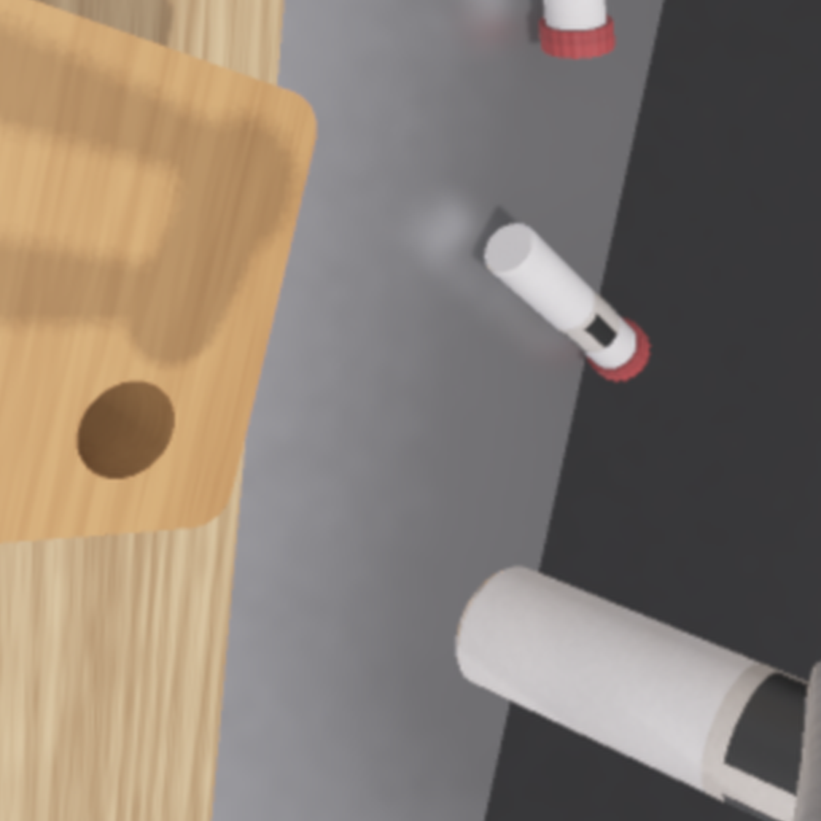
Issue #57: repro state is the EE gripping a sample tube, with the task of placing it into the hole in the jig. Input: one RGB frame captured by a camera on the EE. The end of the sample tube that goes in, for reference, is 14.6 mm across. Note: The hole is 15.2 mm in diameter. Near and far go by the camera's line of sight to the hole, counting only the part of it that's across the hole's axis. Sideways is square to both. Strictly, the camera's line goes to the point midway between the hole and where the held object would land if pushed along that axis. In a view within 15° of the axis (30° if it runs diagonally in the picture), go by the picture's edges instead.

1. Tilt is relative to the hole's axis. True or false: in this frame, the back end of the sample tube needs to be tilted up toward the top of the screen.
False
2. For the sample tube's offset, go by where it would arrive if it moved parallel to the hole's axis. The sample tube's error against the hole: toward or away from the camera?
Toward
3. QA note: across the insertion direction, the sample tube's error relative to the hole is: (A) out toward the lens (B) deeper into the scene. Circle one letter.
A
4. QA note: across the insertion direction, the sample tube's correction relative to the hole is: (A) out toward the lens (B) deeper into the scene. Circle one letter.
B
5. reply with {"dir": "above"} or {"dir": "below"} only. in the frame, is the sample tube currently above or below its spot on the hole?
{"dir": "below"}
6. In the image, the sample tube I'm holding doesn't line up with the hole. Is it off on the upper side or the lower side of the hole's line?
lower
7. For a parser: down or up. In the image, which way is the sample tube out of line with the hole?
down
